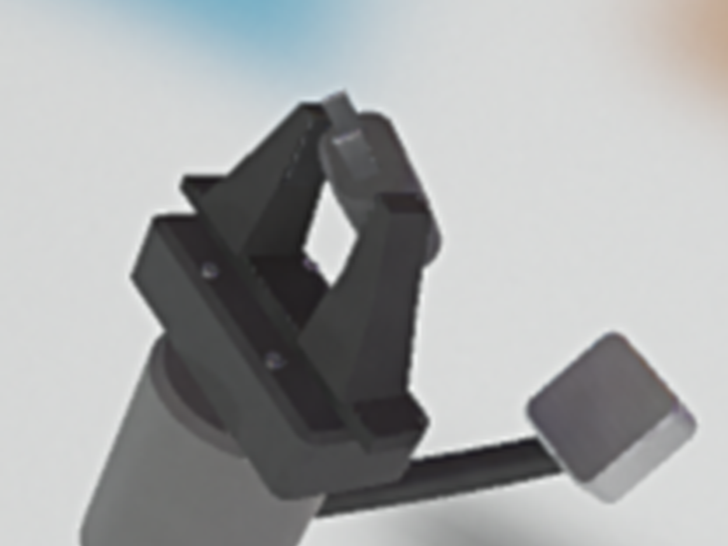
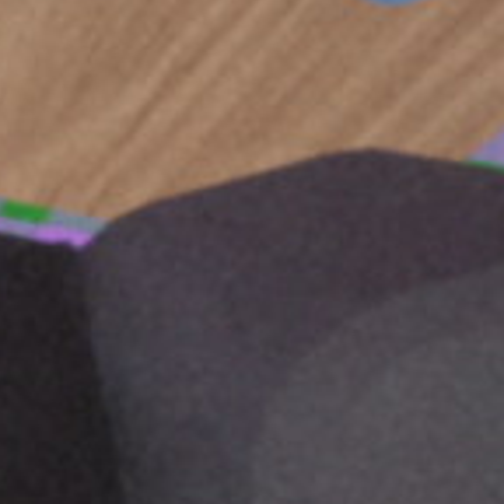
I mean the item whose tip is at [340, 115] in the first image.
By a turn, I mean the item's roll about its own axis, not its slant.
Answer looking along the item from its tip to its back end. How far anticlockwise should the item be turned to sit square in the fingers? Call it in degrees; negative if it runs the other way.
16.3
